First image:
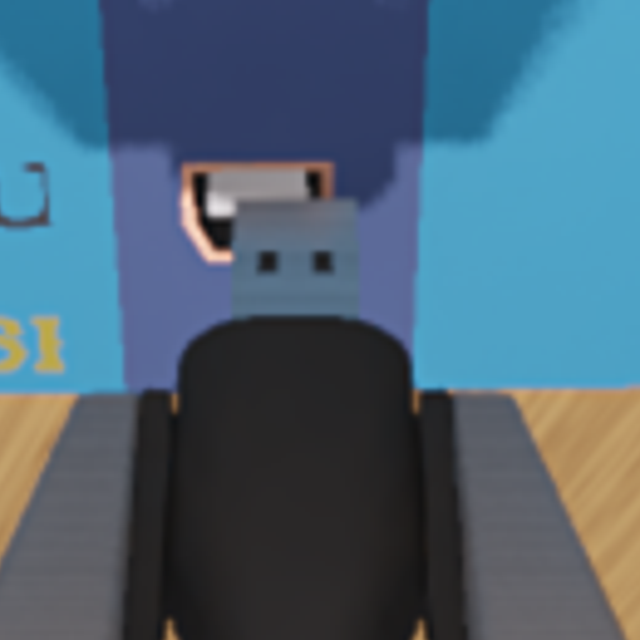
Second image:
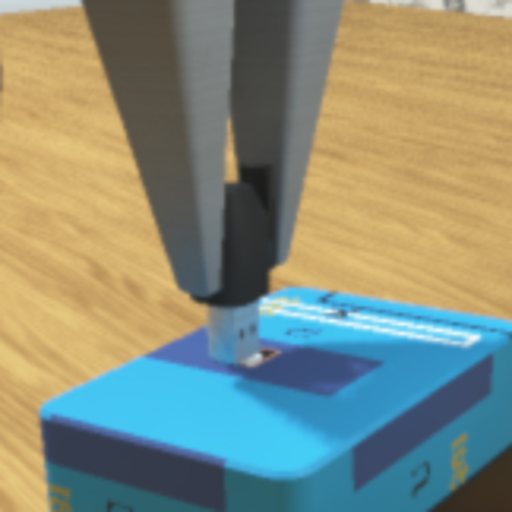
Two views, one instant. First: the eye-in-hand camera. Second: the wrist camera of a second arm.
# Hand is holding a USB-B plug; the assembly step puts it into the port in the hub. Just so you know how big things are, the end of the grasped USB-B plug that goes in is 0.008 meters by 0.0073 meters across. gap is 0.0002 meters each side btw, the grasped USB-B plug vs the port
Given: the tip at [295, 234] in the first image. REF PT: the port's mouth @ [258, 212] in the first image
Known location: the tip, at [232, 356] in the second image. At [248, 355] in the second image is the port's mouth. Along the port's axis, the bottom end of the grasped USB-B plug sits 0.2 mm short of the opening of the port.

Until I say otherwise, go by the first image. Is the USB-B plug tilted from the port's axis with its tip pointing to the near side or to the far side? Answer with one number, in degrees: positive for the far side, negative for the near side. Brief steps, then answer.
Tip at [295, 234]
20 mm back along its center line: [295, 493]
If it were straight, that would be at [299, 493]
The difference has a component of 0.2 px to the far side
At about 10.66 px/mm, that's 0.2 / 10.66 = 0.0 mm
Its back end leans asin(0.0 / 20) = 0° that way
=> 0
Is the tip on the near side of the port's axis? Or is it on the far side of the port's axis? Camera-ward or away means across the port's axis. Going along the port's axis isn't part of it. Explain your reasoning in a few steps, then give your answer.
The first image: tip at [295, 234], port at [258, 212]
The second image: tip at [232, 356], port at [248, 355]
Let g be the gap along the axis, d the offset away from the first image's camera, and s the offset to the right in the first image
s ≈ 2.4 mm
In the first image it looks 1.4 mm out along the axis: 0.73 g + 0.68 d - 0.01 s = 1.4
In the second image it looks -3.0 mm across the axis (right is positive): -0.81 d - 0.59 s = -3.0
Solving: g = 0.1 mm, d = 2.0 mm
=> Far side
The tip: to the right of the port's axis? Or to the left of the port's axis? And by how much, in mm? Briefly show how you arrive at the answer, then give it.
Tip at [295, 234], port at [258, 212]
Gap along the axis ≈ 0.2 mm
Pushed straight in, it lands at [295, 231]
Its miss has a component of 37.1 px right
Scale that way ≈ 15.16 px/mm
Offset = 37.1 / 15.16 = 2.4 mm
=> 2.4 mm right
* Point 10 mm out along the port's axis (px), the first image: [257, 333]
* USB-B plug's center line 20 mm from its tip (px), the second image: [228, 255]
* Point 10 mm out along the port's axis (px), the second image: [246, 305]
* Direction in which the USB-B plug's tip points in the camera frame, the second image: [0.04, 0.93, 0.38]
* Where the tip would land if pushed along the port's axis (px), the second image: [232, 357]
